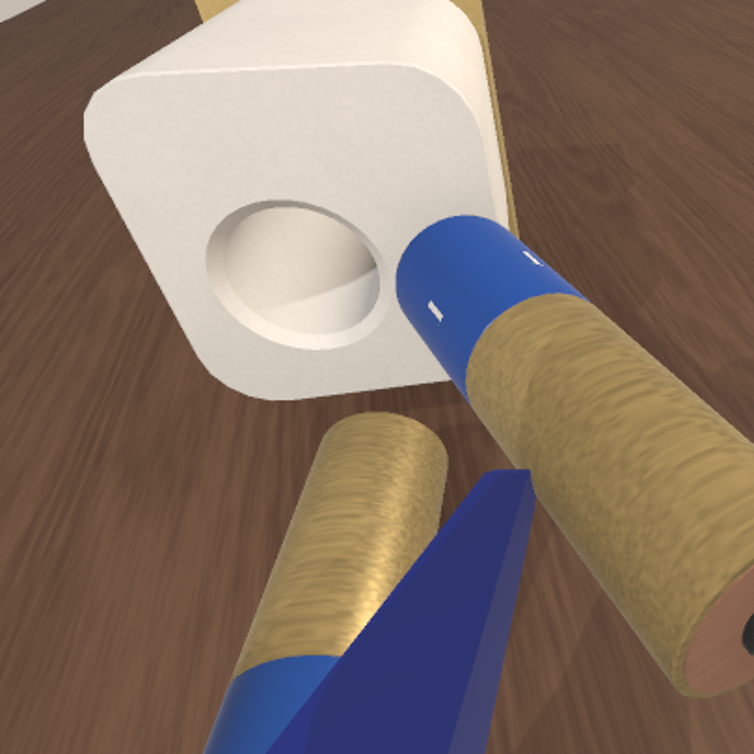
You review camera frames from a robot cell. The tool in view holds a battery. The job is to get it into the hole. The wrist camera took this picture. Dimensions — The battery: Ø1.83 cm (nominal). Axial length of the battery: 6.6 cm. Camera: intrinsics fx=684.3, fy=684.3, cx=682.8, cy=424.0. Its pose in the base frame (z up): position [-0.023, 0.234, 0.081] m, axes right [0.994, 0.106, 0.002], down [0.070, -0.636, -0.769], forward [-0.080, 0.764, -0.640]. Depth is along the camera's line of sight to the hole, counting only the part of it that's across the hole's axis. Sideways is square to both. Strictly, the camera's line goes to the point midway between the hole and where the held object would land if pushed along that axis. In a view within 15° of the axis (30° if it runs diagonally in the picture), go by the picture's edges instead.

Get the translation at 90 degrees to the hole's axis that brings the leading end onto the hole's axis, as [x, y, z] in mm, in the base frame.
[-19.8, -6.9, 0.7]

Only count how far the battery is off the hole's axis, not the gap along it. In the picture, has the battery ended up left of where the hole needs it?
No

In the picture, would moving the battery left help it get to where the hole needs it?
Yes

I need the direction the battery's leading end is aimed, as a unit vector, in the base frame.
[-0.65, 0.76, 0.01]

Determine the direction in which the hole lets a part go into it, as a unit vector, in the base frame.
[-0.33, 0.94, 0.00]

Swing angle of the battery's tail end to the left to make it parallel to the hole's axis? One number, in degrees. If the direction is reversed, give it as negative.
+19.9

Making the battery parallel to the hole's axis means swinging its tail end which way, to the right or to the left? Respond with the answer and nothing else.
Left

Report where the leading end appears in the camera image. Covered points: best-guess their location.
(463, 279)

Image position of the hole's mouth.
(302, 280)

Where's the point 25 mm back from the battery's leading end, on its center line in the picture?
(544, 367)

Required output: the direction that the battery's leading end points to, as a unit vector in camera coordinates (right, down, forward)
[-0.57, -0.53, 0.62]

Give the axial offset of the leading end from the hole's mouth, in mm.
3.3 mm

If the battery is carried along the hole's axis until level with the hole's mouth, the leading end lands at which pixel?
(463, 268)

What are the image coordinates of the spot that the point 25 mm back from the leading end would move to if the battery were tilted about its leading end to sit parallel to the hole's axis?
(460, 385)
